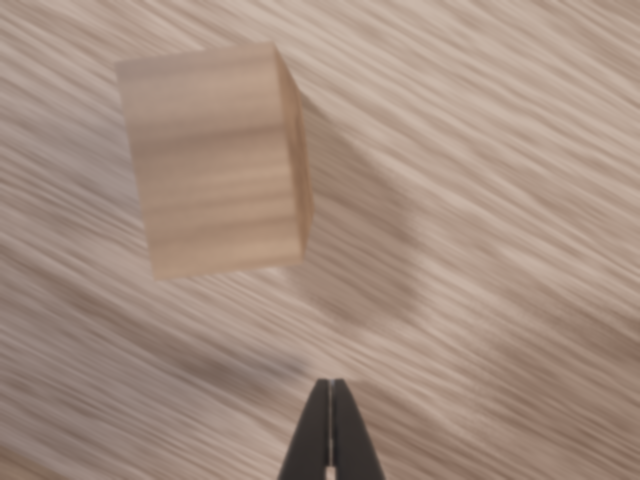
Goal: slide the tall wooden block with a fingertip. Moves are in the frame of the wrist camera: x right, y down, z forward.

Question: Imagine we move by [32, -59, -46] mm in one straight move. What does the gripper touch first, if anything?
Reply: Nothing
